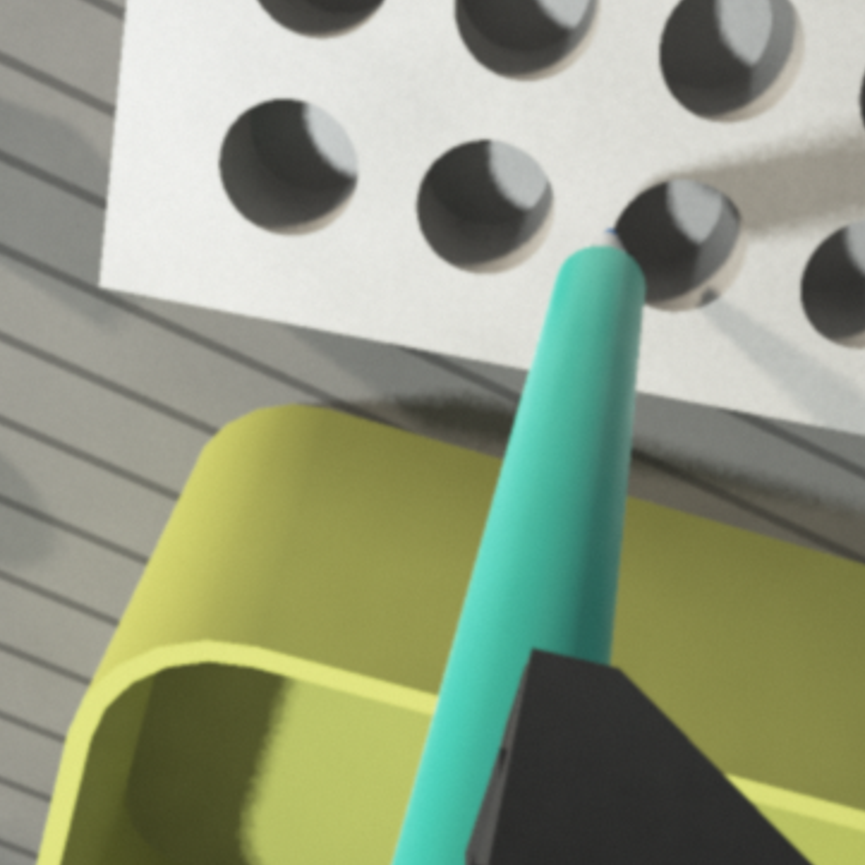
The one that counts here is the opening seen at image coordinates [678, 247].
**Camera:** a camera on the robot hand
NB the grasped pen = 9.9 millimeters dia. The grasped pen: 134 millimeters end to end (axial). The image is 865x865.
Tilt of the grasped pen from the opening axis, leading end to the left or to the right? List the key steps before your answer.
Leading end at [610, 231]
50 mm back along its center line: [580, 395]
If it were straight, that would be at [649, 389]
The difference has a component of 67.6 px to the left
At about 11.23 px/mm, that's 67.6 / 11.23 = 6.0 mm
Its tail end leans asin(6.0 / 50) = 7° that way, so its leading end points to the right
Final answer: right
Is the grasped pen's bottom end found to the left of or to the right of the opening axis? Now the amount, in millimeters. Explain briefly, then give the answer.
Leading end at [610, 231], opening at [678, 247]
Gap along the axis ≈ 2.5 mm
Pushed straight in, it lands at [608, 225]
Its miss has a component of 59.9 px to the left
Scale that way ≈ 8.1 px/mm
Offset = 59.9 / 8.1 = 7.4 mm
Final answer: 7.4 mm left
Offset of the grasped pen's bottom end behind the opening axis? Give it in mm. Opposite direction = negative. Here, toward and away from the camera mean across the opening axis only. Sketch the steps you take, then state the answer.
Leading end at [610, 231], opening at [678, 247]
Gap along the axis ≈ 2.5 mm
Pushed straight in, it lands at [608, 225]
Its miss has a component of 42.6 px toward the viewer
Scale that way ≈ 7.67 px/mm
Offset = 42.6 / 7.67 = 5.6 mm
Final answer: -5.6
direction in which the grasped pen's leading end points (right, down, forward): [0.14, -0.40, 0.91]
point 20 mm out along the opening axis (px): [699, 299]
